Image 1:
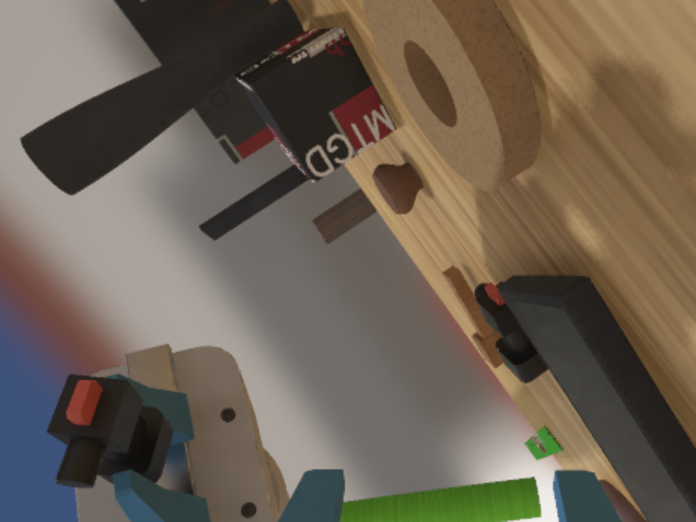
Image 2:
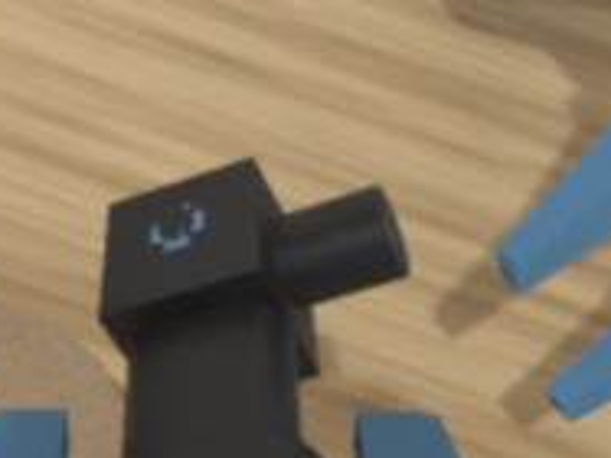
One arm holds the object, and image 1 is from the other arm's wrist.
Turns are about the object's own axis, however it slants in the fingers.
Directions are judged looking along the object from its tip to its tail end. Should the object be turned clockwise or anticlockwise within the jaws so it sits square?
Anticlockwise

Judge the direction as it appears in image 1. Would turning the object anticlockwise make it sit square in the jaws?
Yes

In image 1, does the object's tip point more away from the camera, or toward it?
Toward

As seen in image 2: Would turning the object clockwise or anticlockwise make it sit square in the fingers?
Clockwise

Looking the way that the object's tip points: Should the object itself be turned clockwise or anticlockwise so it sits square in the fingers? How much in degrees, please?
23 deg clockwise
